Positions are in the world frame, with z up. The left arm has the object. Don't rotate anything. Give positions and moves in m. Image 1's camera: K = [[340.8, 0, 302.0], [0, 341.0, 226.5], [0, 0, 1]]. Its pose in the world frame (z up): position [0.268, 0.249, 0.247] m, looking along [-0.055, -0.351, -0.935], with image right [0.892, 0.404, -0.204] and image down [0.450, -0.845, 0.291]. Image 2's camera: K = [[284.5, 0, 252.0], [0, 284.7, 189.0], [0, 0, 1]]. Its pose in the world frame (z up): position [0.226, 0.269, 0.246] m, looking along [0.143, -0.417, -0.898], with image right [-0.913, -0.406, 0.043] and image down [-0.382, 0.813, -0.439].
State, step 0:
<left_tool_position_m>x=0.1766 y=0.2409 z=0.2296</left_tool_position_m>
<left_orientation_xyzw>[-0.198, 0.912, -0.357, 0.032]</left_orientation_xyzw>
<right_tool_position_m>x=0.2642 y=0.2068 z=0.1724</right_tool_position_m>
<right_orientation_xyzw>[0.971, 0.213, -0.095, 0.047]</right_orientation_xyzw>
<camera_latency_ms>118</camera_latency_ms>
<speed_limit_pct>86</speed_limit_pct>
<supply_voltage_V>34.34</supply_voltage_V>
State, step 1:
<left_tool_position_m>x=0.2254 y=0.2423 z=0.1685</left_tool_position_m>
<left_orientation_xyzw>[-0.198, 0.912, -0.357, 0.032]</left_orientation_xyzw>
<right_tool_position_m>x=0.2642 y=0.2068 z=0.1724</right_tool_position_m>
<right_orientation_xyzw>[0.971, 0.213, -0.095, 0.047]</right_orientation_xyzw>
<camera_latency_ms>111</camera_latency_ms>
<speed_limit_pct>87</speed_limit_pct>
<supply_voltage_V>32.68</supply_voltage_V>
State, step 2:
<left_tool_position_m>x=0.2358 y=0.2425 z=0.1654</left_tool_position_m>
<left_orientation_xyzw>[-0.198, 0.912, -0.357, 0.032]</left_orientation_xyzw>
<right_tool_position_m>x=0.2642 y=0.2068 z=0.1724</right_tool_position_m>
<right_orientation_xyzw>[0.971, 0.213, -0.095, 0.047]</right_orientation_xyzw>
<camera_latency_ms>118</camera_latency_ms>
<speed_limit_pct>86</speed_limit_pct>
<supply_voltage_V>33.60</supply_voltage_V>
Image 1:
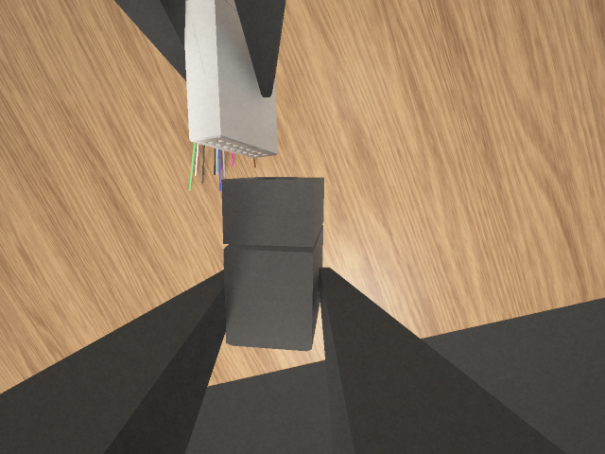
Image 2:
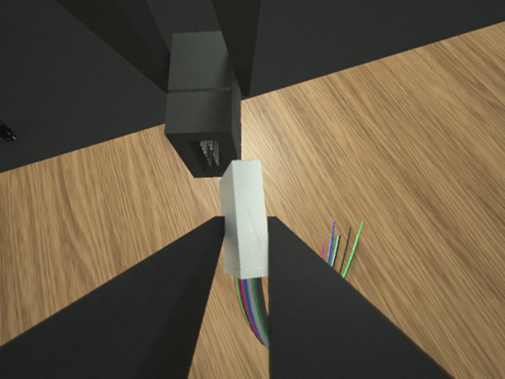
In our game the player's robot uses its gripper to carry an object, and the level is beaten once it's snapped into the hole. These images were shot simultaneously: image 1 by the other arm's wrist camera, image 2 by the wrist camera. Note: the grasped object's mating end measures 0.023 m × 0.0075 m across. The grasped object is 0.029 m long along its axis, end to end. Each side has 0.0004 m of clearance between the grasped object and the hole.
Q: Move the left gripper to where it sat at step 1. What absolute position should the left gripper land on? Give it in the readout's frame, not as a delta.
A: x=0.2254 y=0.2423 z=0.1685
